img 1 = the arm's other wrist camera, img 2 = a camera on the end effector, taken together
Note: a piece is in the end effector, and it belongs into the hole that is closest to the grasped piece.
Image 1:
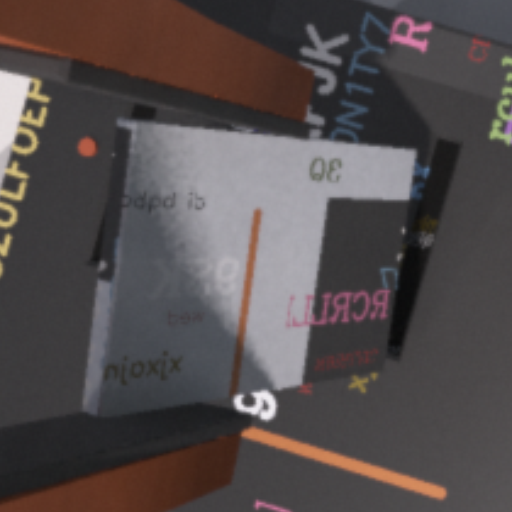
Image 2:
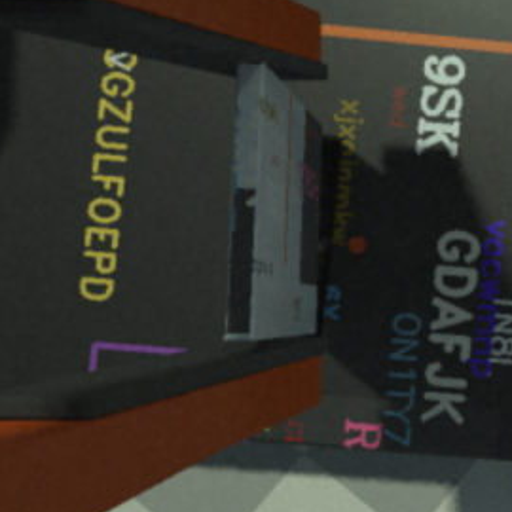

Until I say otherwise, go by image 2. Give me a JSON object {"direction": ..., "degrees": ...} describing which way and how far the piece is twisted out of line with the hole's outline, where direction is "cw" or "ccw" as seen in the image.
{"direction": "ccw", "degrees": 5}

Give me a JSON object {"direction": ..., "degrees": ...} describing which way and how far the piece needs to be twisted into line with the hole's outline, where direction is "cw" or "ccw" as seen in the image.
{"direction": "cw", "degrees": 5}

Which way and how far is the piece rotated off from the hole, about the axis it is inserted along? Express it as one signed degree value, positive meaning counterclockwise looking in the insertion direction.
+5°

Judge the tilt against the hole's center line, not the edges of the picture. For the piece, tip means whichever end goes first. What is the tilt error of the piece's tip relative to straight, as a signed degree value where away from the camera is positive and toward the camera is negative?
+16°

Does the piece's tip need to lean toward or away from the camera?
It needs to lean toward the camera.

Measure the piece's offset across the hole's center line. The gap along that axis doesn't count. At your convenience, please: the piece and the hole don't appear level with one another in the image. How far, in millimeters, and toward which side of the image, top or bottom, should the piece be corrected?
Toward the bottom, 1.6 mm

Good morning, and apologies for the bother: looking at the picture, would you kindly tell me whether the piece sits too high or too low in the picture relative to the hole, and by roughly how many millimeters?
Too high, by 1.6 mm

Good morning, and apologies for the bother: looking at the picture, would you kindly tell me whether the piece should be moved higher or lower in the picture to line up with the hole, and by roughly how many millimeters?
Lower, by 1.6 mm

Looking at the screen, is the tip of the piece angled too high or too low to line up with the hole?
Too low

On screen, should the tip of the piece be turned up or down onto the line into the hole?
up
